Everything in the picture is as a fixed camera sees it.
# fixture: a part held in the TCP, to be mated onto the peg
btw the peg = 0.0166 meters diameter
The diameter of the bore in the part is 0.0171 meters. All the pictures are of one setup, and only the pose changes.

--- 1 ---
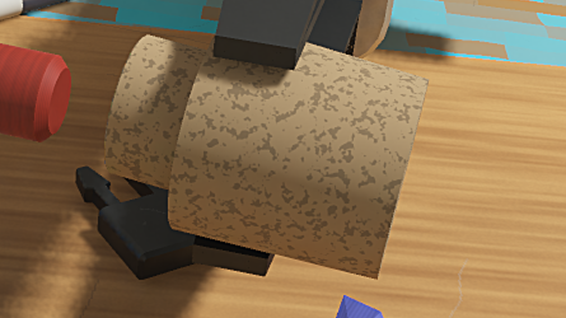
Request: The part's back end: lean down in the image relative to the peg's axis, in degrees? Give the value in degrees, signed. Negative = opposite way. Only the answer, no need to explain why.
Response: 3
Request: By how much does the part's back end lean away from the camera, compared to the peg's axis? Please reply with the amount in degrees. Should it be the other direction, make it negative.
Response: -2
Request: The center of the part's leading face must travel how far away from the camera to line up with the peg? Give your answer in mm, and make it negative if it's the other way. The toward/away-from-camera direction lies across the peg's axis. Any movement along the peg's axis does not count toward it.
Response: 1.3
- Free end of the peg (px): x=60, y=100
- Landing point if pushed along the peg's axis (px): x=60, y=89
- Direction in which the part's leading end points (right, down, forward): [-0.94, -0.24, 0.22]

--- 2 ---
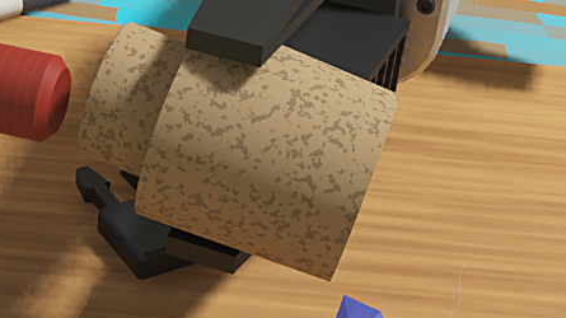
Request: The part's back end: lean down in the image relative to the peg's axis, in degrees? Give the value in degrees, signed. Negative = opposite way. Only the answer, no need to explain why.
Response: 9
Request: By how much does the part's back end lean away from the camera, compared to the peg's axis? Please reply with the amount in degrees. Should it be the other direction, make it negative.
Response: 2
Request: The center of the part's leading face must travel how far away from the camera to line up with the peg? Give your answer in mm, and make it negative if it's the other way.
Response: -1.8
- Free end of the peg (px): x=60, y=100
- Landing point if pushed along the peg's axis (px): x=67, y=79
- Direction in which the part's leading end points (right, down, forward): [-0.92, -0.35, 0.16]

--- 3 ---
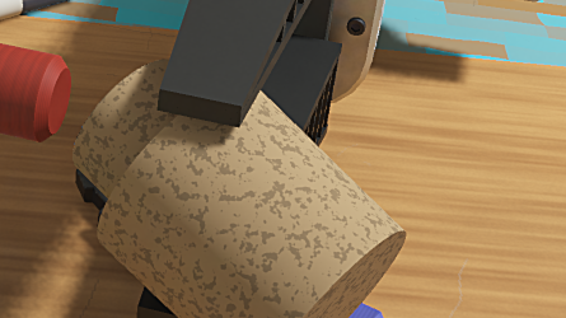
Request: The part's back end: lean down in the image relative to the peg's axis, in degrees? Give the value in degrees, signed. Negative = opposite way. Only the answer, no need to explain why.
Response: 29
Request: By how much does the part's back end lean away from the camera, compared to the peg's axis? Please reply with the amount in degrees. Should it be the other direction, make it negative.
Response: -14
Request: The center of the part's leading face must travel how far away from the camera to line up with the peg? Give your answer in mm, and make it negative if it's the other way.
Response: 3.0
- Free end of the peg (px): x=60, y=100
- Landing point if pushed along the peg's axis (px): x=55, y=99
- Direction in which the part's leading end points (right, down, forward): [-0.68, -0.61, 0.39]

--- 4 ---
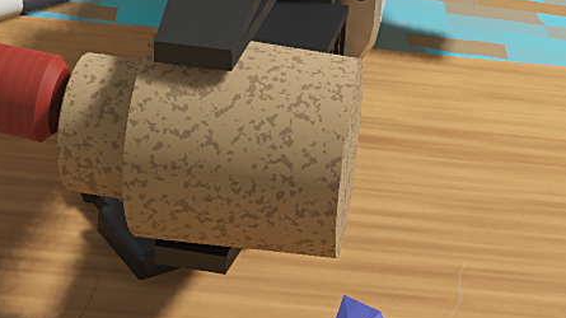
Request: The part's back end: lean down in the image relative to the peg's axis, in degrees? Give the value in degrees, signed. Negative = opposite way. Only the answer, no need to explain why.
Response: -4
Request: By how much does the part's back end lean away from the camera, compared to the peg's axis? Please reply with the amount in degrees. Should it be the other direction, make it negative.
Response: -3
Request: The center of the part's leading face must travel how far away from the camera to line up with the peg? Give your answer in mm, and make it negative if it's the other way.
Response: -3.6
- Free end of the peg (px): x=60, y=100
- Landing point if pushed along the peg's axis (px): x=61, y=117
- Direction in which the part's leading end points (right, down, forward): [-0.97, -0.11, 0.22]

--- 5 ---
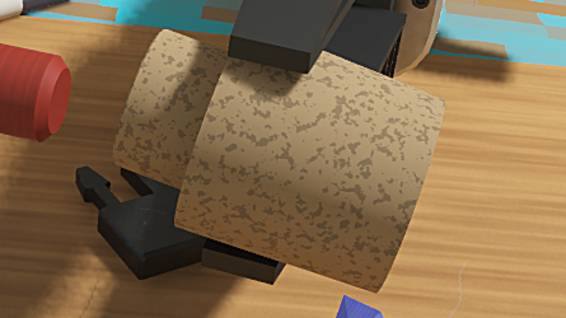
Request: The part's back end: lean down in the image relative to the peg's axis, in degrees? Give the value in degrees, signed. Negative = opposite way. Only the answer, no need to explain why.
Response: 8
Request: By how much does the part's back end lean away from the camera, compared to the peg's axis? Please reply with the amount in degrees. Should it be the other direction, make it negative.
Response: 2
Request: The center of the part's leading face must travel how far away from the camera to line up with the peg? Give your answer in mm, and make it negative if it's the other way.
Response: 3.4
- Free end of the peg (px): x=60, y=100
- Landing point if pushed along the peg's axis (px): x=59, y=79
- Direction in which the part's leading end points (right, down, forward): [-0.93, -0.33, 0.15]

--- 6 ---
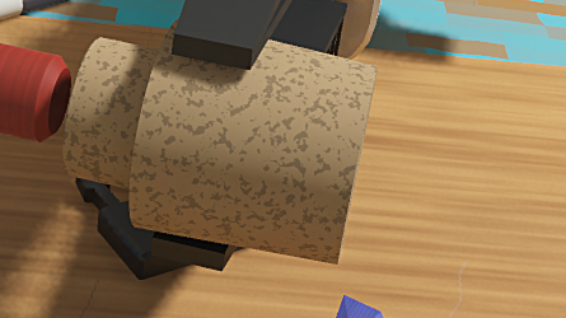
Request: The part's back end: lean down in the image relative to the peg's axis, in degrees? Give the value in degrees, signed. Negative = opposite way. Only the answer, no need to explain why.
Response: 0
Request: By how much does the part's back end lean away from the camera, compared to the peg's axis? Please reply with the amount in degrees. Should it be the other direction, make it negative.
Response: 0
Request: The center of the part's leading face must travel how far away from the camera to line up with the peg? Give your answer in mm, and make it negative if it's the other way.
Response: 0.0
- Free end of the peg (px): x=60, y=100
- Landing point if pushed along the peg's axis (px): x=60, y=100
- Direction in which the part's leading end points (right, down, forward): [-0.96, -0.19, 0.18]

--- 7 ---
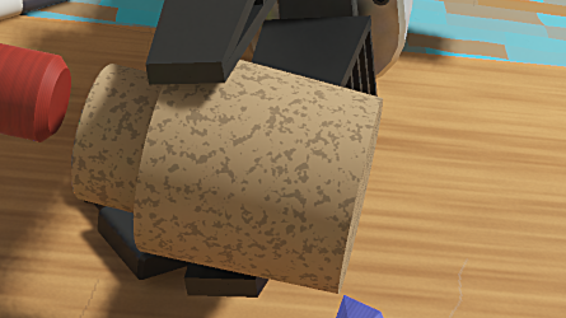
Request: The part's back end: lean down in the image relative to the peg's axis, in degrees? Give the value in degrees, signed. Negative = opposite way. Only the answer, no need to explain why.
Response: 1
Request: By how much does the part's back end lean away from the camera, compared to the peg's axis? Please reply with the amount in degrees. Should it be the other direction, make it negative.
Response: -2
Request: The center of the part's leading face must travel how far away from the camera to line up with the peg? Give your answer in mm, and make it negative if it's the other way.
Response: -5.0
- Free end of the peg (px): x=60, y=100
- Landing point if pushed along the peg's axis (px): x=62, y=123
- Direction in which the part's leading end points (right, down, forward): [-0.95, -0.21, 0.22]

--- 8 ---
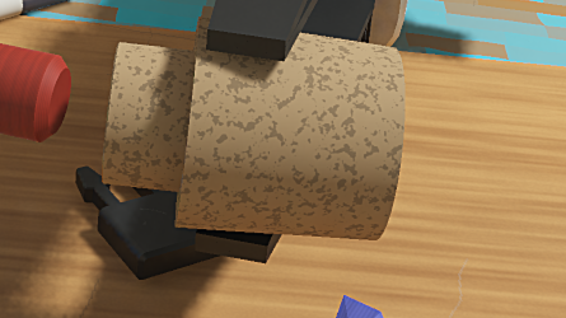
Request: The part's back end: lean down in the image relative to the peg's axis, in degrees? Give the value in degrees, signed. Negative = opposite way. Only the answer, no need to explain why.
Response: -6
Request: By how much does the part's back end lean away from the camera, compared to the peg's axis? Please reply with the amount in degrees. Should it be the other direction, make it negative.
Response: 10
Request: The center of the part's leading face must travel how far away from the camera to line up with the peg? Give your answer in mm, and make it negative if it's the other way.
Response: -0.1
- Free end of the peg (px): x=60, y=100
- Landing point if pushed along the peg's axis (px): x=59, y=101
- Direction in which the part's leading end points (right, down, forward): [-0.99, -0.11, -0.01]
